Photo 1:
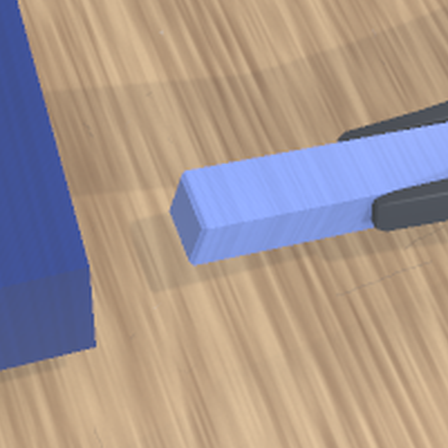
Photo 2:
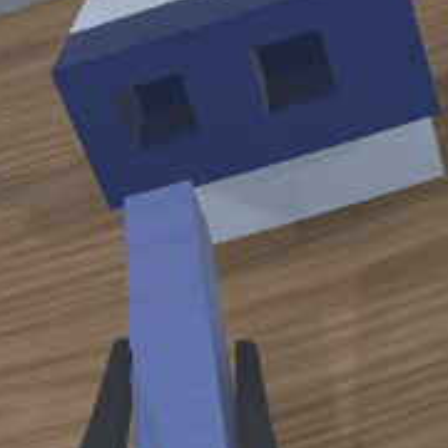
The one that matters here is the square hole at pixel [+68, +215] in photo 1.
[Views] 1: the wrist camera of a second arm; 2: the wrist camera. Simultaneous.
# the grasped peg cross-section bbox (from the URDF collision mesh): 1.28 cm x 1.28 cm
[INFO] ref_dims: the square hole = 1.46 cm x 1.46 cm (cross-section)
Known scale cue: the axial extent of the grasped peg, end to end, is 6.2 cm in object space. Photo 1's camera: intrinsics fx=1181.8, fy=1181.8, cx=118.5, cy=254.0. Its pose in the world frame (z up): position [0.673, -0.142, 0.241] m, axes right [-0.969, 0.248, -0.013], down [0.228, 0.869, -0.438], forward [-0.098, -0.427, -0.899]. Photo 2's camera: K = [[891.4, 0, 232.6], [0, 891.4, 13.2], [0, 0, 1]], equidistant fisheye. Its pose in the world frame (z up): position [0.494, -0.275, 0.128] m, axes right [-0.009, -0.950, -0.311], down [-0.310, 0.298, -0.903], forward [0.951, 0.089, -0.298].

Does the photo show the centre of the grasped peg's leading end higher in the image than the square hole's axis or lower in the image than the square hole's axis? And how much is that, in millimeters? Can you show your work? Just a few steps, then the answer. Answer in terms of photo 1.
Leading end at (184, 219), square hole at (68, 215)
Gap along the axis ≈ 21.3 mm
Pushed straight in, it lands at (72, 246)
Its miss has a component of 30.6 px down in the image
Scale that way ≈ 5.63 px/mm
Offset = 30.6 / 5.63 = 5.4 mm
Final answer: 5.4 mm lower

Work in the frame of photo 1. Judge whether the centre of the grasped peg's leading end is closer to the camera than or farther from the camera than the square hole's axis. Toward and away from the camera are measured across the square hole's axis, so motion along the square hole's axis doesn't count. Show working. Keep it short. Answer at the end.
Photo 1: leading end at (184, 219), square hole at (68, 215)
Photo 2: leading end at (167, 211), square hole at (157, 113)
Let g be the gap along the axis, d the offset away from photo 1's camera, and s the offset downward in photo 1
s ≈ 5.4 mm
In photo 1 it looks 20.6 mm out along the axis: 1.0 g - 0.06 d = 20.6
In photo 2 it looks 4.8 mm across the axis (right is positive): 0.83 d - 0.56 s = 4.8
Solving: g = 21.2 mm, d = 9.4 mm
Final answer: Farther

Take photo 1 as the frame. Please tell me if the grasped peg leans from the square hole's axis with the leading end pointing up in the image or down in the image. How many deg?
2° up

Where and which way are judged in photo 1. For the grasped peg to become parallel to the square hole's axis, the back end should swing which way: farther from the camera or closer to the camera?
Closer

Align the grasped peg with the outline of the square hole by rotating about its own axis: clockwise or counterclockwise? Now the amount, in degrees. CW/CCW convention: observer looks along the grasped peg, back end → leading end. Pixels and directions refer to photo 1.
2° counterclockwise

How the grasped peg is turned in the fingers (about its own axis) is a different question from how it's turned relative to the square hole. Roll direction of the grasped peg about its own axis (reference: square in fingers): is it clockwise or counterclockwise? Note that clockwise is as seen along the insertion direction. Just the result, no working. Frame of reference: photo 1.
Counterclockwise
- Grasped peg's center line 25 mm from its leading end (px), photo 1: (306, 195)
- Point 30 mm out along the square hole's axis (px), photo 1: (234, 177)
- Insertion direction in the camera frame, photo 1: [-0.97, 0.23, -0.10]
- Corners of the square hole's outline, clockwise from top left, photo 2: (112, 92), (179, 72), (202, 134), (136, 153)
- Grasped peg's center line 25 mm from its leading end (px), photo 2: (176, 305)
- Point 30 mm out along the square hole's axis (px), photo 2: (145, 184)
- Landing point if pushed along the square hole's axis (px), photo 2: (173, 159)
